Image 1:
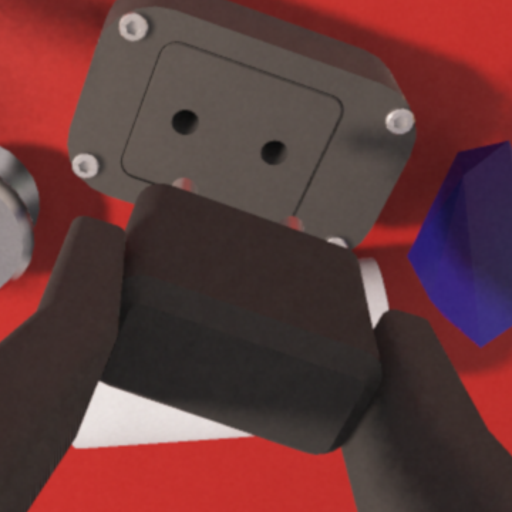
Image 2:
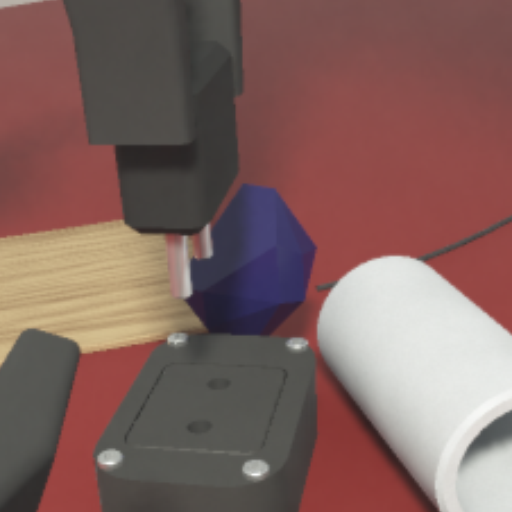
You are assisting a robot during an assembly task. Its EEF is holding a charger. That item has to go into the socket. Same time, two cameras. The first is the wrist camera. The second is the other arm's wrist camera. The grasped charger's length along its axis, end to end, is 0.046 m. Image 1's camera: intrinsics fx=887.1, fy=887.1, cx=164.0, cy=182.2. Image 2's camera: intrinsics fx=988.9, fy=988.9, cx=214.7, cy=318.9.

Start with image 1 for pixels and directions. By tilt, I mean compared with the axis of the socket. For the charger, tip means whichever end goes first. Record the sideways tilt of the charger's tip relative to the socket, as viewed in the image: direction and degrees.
Right, 3°

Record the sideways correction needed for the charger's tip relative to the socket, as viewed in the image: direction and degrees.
Left, 3°

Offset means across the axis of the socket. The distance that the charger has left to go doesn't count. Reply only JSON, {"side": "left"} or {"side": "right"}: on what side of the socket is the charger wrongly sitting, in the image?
{"side": "right"}

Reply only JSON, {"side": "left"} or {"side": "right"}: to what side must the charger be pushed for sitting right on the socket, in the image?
{"side": "left"}

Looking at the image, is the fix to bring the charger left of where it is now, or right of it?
The fix is to bring it left.

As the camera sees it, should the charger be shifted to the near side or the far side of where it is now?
the far side

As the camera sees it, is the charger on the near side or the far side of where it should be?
the near side

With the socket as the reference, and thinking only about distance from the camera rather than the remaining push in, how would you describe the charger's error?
Closer to the camera than the target
